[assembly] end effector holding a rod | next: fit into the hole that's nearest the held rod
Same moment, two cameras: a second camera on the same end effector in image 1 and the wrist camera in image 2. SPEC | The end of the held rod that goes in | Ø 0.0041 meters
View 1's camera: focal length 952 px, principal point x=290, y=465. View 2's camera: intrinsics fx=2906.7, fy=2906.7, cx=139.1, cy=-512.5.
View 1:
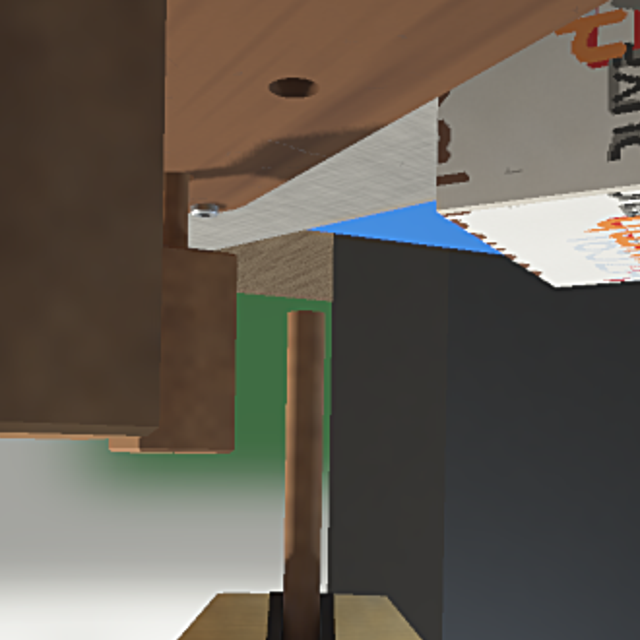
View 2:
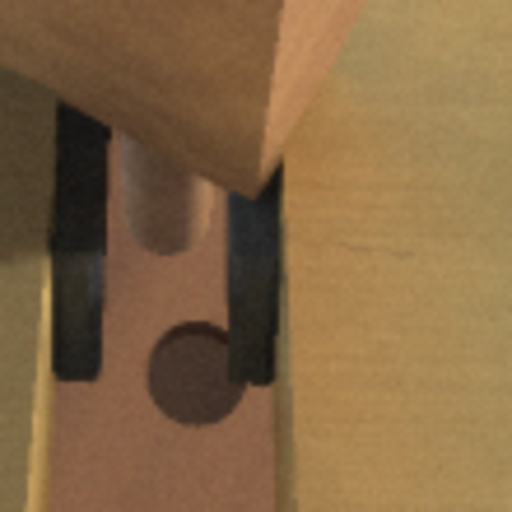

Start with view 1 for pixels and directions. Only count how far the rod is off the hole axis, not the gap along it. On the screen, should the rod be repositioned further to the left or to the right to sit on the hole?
It should be repositioned further to the left.
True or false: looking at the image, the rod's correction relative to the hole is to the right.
False
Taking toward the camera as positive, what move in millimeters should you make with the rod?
3.5 mm
